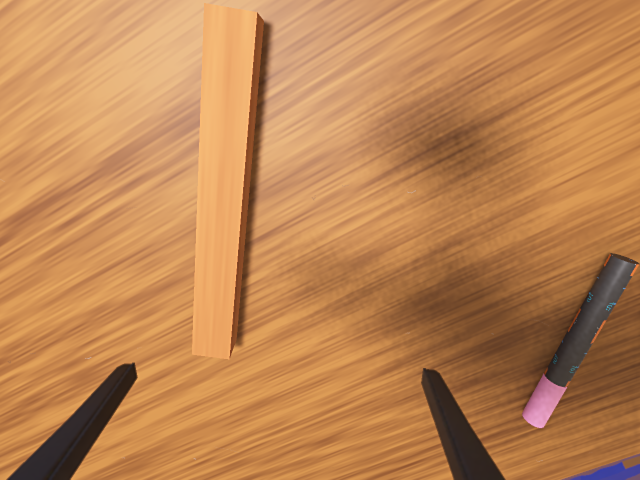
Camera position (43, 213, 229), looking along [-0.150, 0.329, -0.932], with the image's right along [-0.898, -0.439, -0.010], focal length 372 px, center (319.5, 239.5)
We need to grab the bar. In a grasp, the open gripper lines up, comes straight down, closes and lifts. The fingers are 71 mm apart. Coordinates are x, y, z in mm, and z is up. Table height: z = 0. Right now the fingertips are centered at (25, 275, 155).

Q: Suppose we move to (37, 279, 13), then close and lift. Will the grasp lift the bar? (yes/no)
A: no

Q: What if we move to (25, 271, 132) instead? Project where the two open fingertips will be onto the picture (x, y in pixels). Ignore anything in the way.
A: (175, 309) and (410, 314)

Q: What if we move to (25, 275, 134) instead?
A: (169, 322) and (404, 326)
